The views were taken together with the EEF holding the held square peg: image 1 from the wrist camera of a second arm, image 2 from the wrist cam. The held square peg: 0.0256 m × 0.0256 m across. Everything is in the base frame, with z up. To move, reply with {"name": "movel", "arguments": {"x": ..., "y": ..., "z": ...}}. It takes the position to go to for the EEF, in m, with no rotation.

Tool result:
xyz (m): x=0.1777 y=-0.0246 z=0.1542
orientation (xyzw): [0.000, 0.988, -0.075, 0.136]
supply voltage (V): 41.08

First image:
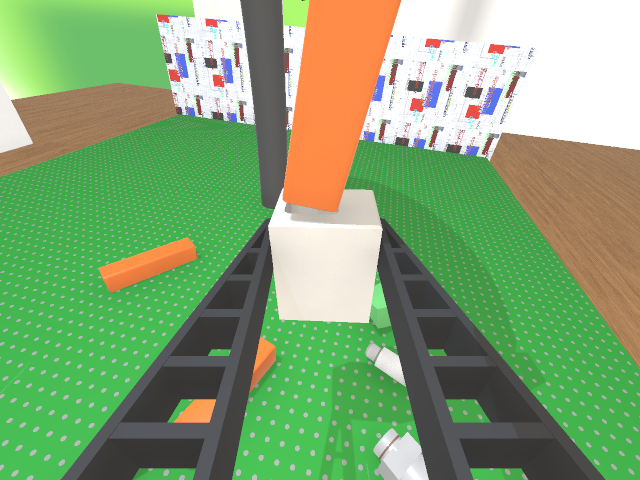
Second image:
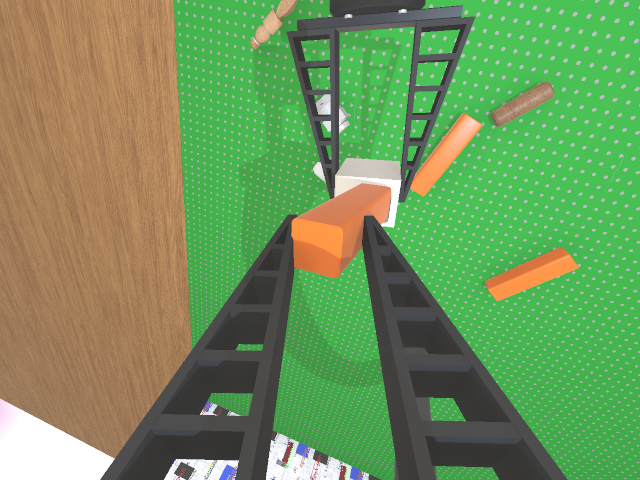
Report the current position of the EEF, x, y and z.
x=0.1777 y=-0.0246 z=0.1542
